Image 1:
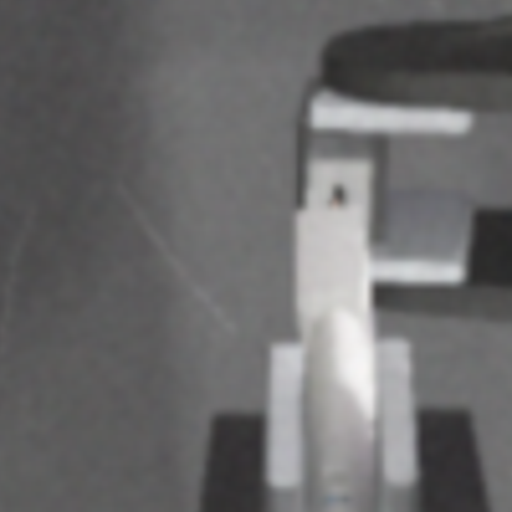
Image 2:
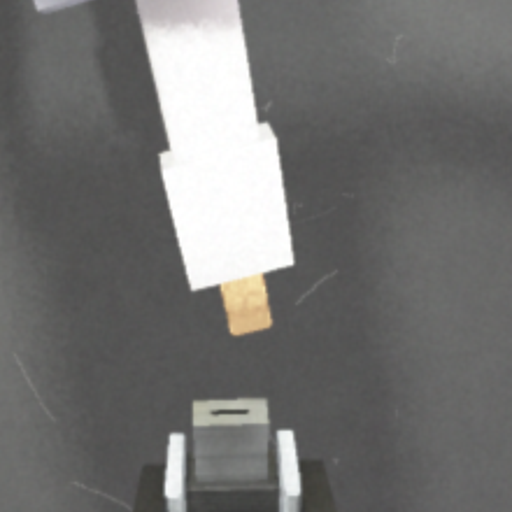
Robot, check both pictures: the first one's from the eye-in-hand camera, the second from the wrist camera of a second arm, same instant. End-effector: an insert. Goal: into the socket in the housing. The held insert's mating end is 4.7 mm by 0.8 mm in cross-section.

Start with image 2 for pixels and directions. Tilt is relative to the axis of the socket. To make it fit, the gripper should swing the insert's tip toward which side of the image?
Left
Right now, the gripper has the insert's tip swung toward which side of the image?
Right
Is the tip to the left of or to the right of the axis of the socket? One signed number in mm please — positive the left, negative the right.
-2.7
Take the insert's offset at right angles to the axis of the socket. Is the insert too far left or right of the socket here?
right
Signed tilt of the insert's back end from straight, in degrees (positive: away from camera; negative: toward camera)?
-3°
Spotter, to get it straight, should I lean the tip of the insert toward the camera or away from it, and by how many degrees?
Toward the camera, 3°
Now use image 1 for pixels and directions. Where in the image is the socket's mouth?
(338, 211)
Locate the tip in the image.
(334, 222)
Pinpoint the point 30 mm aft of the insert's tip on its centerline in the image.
(339, 429)
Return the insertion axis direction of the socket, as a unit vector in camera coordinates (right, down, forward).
[0.16, -0.41, 0.90]
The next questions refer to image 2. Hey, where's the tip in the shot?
(251, 329)
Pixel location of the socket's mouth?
(230, 412)
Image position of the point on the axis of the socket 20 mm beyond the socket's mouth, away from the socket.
(226, 260)
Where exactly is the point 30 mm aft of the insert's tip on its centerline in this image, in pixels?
(195, 46)
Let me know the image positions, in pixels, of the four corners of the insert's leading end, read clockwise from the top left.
(231, 332), (270, 322), (271, 326), (232, 336)
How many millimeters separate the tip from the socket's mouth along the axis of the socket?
11.5 mm
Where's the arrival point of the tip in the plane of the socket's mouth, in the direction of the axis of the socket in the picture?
(251, 411)
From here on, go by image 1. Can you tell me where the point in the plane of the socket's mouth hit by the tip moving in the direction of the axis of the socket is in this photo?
(339, 182)
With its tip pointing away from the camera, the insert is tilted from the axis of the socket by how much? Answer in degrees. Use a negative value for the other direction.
-9
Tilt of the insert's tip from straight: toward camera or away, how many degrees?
Toward, 9°
